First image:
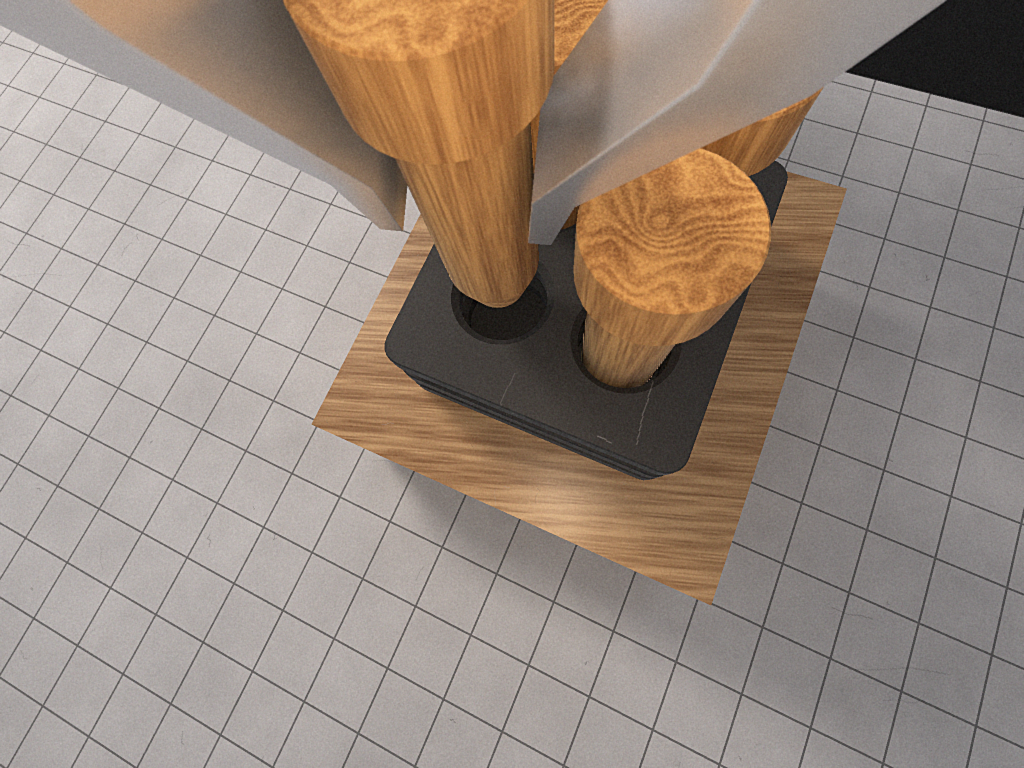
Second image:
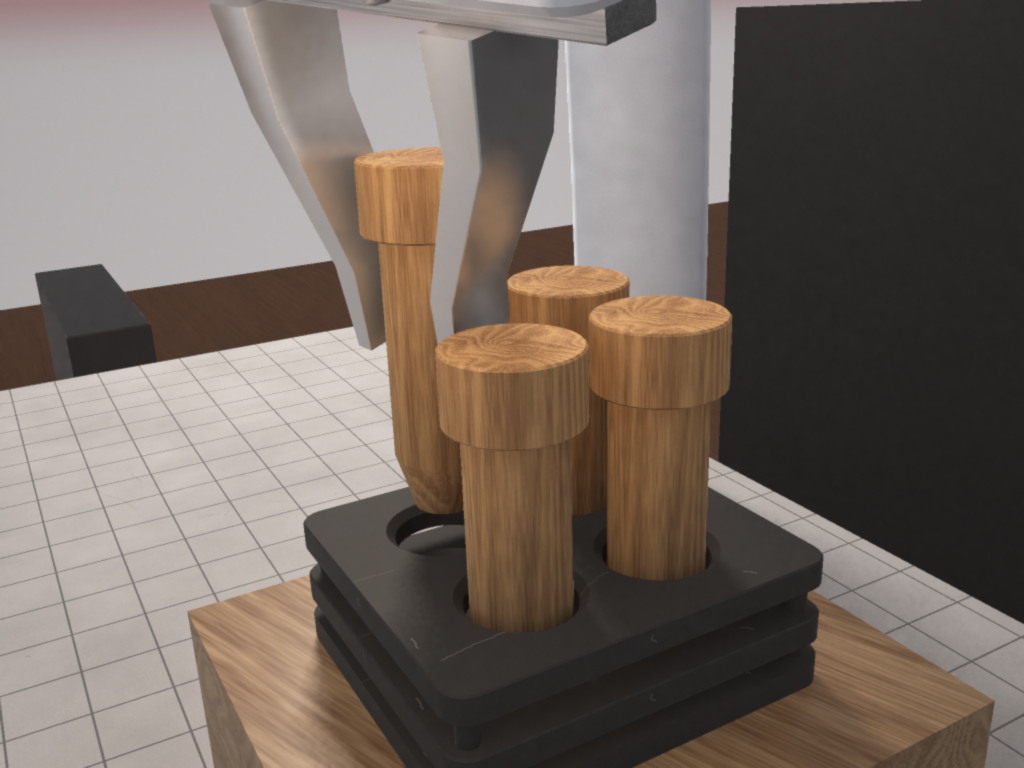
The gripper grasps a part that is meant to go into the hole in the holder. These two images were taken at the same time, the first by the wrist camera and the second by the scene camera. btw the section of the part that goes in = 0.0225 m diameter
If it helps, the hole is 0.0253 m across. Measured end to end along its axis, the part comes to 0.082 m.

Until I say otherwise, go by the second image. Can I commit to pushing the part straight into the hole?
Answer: Yes. It's lined up and straight, so guide it straight in.

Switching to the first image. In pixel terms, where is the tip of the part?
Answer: [498, 282]

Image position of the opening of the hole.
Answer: [502, 295]

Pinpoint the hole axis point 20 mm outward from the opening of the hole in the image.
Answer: [493, 260]

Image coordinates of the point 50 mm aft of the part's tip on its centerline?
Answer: [465, 152]

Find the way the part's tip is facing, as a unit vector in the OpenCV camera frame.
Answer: [0.08, 0.24, 0.97]

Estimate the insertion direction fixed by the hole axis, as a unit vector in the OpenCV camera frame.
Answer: [0.09, 0.24, 0.97]

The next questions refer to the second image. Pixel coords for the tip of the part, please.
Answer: [445, 500]

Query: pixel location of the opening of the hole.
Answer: [446, 525]

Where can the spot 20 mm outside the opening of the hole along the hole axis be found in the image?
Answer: [441, 450]

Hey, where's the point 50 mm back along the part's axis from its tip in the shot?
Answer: [433, 301]

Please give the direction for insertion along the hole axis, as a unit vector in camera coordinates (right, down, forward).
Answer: [0.04, 0.94, 0.35]

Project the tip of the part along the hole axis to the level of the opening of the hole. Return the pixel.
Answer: [447, 524]

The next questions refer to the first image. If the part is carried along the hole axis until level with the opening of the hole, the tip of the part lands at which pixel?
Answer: [501, 293]
